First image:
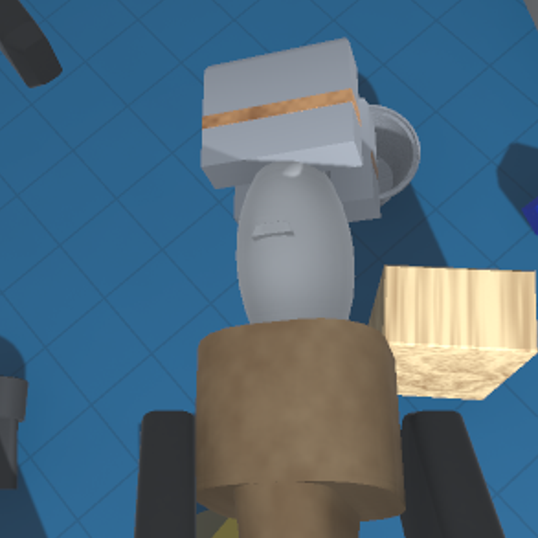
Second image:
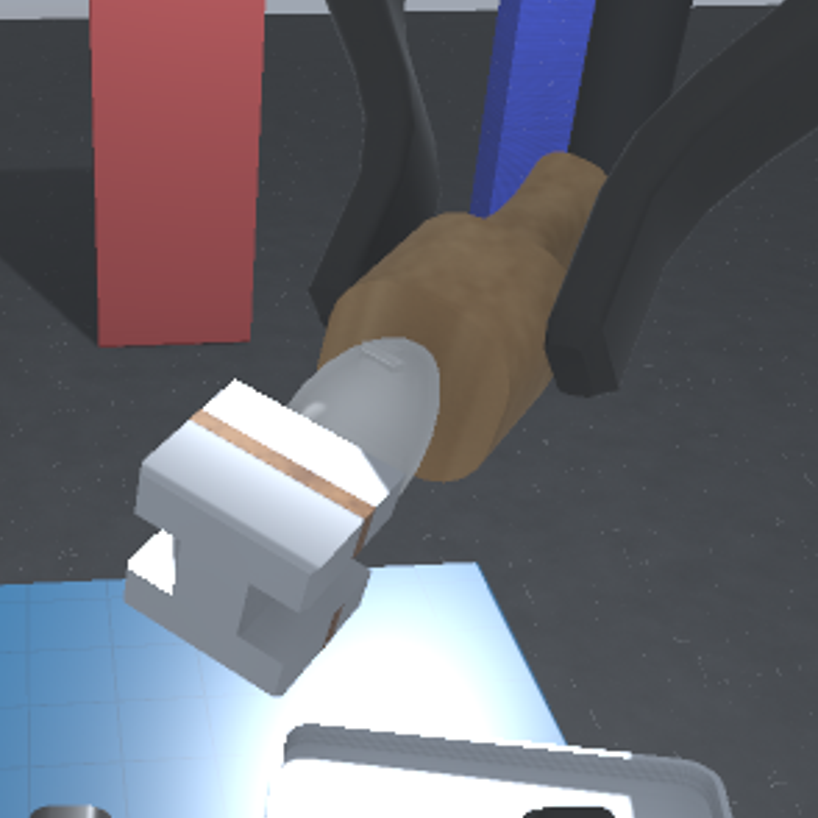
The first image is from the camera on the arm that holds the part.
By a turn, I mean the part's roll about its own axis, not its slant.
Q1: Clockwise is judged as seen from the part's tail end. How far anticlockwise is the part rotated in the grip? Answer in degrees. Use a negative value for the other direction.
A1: 20
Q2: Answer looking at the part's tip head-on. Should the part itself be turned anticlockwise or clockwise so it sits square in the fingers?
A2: Anticlockwise
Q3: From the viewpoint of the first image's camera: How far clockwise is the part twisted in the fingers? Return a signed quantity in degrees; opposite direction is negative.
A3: -20
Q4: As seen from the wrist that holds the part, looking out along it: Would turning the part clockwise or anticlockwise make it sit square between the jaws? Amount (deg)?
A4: 20° clockwise
